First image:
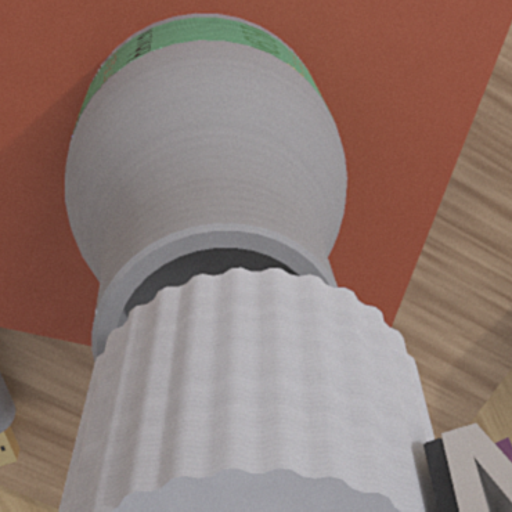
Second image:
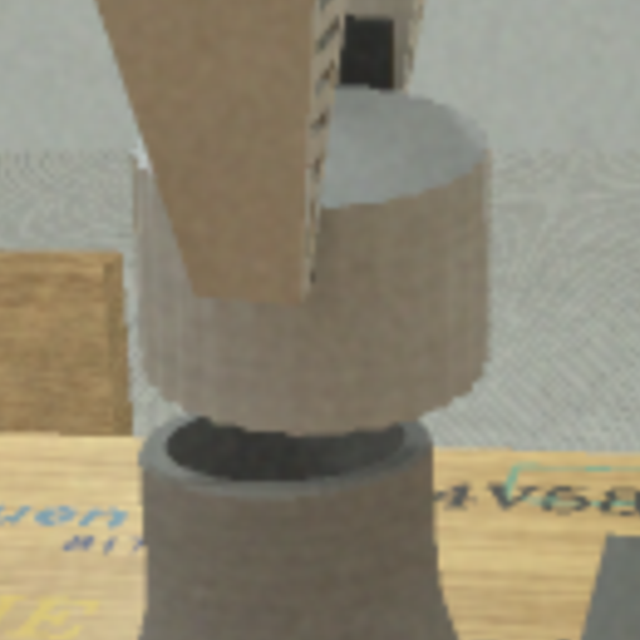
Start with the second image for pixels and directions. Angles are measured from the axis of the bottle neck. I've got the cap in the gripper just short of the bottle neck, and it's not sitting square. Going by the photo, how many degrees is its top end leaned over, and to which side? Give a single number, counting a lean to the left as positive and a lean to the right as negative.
-1.8°
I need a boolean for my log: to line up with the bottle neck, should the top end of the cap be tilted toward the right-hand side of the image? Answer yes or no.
no
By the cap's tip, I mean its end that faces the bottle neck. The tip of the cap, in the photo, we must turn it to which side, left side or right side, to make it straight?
right
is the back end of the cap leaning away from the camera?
no
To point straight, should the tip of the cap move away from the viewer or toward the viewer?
toward
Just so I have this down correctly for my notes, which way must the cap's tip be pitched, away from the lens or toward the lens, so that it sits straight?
Toward
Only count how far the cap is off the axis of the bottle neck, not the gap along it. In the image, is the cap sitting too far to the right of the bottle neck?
Yes
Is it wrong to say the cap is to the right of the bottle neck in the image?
No
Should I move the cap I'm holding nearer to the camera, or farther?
I should move it nearer.
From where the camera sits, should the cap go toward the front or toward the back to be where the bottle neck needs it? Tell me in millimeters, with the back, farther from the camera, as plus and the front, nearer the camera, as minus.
-2 mm
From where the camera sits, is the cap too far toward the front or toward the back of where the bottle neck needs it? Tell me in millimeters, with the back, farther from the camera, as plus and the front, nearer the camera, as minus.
+2 mm
